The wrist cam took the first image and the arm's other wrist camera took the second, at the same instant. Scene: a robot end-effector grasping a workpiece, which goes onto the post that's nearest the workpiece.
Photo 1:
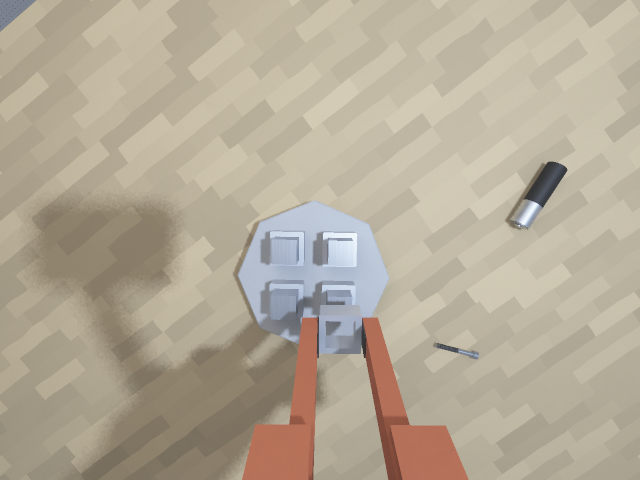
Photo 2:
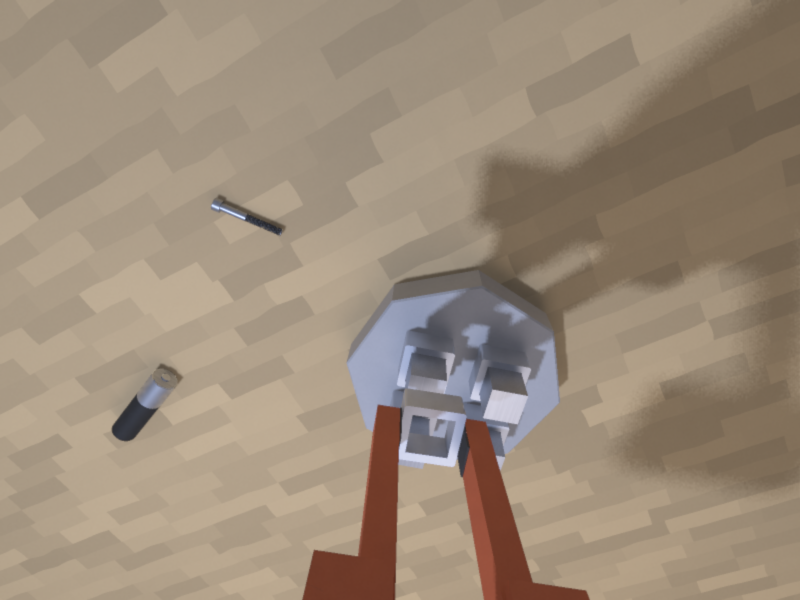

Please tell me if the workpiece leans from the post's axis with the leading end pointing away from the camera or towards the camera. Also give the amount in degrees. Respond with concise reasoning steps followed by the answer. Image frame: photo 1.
If it were straight, the workpiece would be seen about 19° from end-on
It's seen about 28° from end-on
Its rear end leans 28 - 19 = 9° away from the camera, so its leading end points towards the camera
Final answer: 9° towards

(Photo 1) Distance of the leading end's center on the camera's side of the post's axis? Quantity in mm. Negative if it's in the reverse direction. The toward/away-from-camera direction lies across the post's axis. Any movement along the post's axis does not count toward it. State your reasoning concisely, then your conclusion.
Photo 1: leading end at (339, 323), post at (339, 308)
Photo 2: leading end at (428, 417), post at (425, 392)
Let g be the gap along the axis, d the offset away from photo 1's camera, and s the offset to the right in photo 1
s ≈ -1.2 mm
In photo 1 it looks 7.9 mm out along the axis: 0.29 g + 0.96 d + 0.01 s = 7.9
In photo 2 it looks 9.7 mm out along the axis: 0.6 g - 0.8 d - 0.03 s = 9.7
Solving: g = 19.3 mm, d = 2.4 mm
Final answer: -2.4
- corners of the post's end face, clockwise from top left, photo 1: (327, 296), (352, 297), (351, 321), (326, 320)
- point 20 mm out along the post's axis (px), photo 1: (341, 319)
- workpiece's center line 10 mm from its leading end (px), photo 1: (340, 331)
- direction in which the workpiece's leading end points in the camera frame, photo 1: [0.03, -0.25, 0.97]
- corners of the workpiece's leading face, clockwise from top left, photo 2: (404, 387), (462, 396), (451, 446), (395, 437)
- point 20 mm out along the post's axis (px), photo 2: (425, 423)
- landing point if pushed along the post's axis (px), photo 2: (428, 388)
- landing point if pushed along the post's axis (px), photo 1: (338, 312)

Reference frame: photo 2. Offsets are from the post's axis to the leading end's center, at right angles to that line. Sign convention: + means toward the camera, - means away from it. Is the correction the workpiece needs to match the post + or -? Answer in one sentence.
The correction is -.
